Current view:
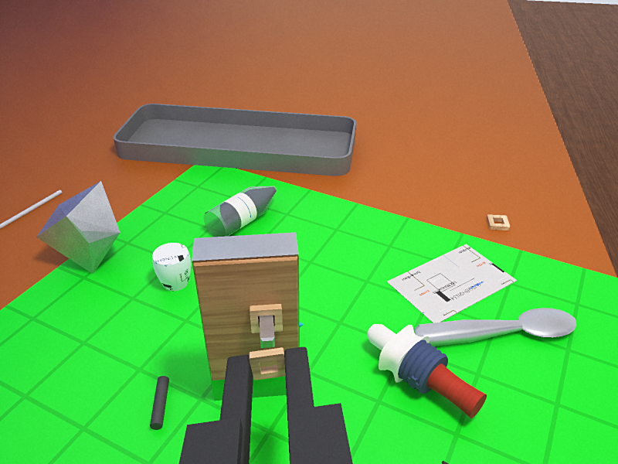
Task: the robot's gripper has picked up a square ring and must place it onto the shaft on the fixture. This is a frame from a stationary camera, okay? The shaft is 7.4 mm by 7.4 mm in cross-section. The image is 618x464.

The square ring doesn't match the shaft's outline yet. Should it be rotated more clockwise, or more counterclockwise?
It should be rotated more clockwise.
